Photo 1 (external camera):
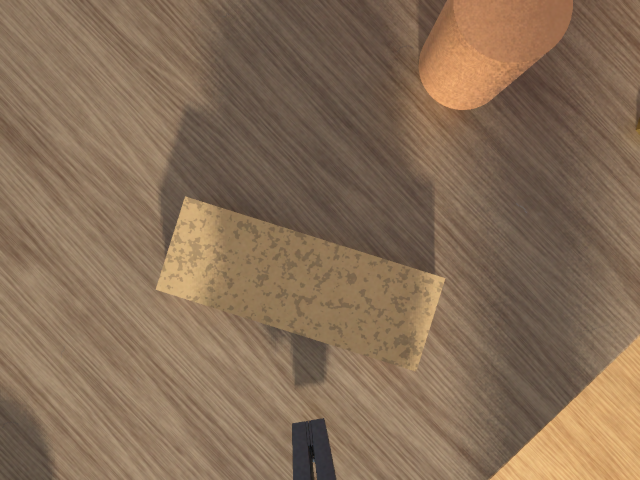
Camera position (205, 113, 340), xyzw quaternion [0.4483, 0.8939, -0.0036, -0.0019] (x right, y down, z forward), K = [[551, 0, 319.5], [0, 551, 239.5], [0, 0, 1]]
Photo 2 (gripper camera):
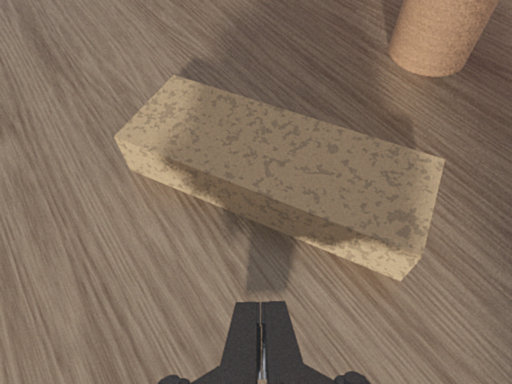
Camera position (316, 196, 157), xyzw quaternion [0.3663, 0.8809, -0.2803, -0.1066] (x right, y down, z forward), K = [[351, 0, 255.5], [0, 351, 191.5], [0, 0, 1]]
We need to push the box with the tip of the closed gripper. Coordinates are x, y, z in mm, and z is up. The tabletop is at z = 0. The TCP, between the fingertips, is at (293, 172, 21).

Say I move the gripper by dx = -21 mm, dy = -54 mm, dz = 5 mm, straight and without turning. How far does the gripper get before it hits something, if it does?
All the way

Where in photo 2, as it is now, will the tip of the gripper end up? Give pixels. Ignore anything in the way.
(208, 201)
